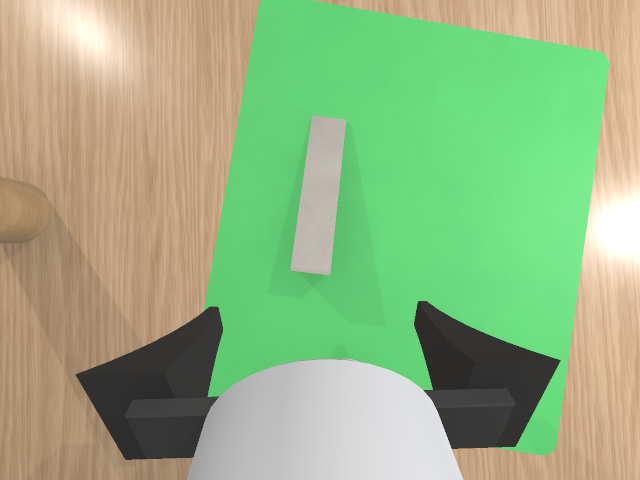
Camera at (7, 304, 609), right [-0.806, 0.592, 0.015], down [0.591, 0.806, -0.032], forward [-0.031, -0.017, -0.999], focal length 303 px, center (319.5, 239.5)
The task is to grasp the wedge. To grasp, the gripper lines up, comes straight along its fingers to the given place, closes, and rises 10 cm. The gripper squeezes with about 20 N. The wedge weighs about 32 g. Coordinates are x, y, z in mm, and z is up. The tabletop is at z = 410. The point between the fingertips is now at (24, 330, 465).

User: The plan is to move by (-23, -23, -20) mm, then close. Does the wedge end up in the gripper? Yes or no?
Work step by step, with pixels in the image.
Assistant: Open fingertips: (242, 249) and (412, 245)
Their height above the table: 35 mm
Way in: clear.
Between the pads: nothing. They close 5 mm short of it.
Answer: No
